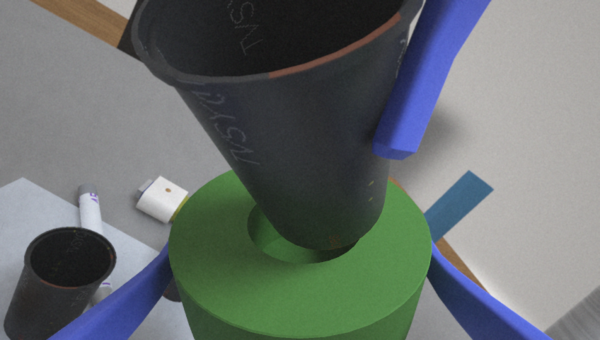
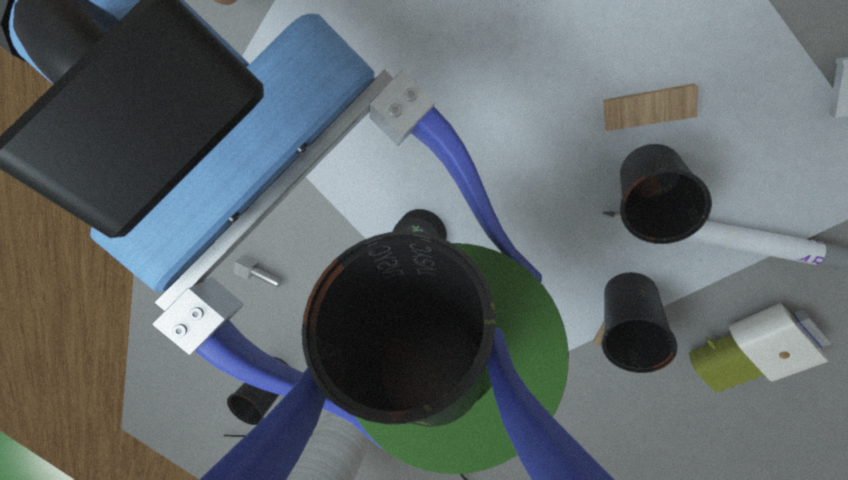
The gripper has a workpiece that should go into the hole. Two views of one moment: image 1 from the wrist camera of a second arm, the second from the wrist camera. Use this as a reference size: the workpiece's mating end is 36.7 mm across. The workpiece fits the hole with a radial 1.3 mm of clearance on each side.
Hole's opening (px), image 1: [304, 219]
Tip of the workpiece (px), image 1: [323, 191]
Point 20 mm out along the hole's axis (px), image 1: [305, 169]
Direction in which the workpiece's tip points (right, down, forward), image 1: [0.18, 0.56, 0.81]
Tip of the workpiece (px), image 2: [431, 369]
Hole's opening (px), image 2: [448, 357]
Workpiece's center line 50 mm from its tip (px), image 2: [405, 330]
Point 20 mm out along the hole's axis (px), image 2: [453, 370]
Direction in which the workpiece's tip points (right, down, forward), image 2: [0.14, 0.45, 0.88]
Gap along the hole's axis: 14.8 mm
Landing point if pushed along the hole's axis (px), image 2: [429, 359]
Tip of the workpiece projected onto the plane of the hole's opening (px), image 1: [321, 228]
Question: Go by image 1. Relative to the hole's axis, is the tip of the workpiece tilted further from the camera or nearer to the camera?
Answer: Further
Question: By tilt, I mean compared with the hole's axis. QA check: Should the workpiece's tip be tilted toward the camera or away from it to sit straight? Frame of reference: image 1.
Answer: The tip should be tilted 24.6° toward the camera.
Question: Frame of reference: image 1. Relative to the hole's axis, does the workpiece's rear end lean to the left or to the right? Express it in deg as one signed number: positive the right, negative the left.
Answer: -9.3
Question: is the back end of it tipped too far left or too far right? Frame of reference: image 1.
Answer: left
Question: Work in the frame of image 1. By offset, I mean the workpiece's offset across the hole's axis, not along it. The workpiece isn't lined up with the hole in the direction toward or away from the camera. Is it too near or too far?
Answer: Too near
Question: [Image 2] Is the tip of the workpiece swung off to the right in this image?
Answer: Yes.
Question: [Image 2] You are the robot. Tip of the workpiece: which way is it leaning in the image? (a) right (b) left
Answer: a
